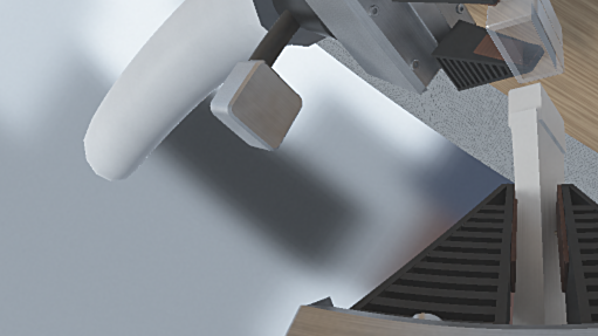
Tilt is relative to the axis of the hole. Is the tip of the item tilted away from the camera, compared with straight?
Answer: No
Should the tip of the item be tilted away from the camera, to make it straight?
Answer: Yes
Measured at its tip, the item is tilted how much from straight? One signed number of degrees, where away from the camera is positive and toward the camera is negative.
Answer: -4.6°
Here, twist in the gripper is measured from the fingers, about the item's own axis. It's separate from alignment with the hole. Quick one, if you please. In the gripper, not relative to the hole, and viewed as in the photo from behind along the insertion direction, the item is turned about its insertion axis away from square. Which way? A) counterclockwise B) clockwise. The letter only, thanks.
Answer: A
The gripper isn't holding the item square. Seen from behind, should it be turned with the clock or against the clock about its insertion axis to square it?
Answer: It should be turned with the clock.
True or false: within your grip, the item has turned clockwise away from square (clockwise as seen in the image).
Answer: False
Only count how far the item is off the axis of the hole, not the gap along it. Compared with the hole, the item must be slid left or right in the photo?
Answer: Left
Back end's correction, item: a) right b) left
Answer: b
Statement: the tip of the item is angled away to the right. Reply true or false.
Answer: false
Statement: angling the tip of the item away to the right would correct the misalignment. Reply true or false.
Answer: true
